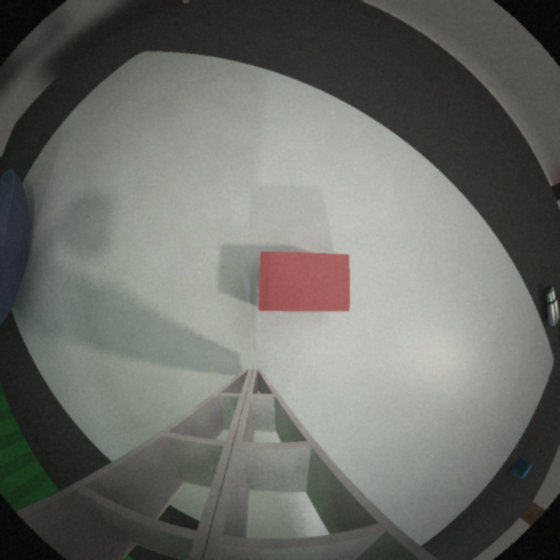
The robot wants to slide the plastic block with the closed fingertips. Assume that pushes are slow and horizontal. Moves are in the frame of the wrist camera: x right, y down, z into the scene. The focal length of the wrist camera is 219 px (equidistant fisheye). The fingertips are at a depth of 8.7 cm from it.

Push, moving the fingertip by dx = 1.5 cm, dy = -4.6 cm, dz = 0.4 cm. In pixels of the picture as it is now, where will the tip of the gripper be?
[289, 272]

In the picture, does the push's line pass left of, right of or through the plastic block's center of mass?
Left of it

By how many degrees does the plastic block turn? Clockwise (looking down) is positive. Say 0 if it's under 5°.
33
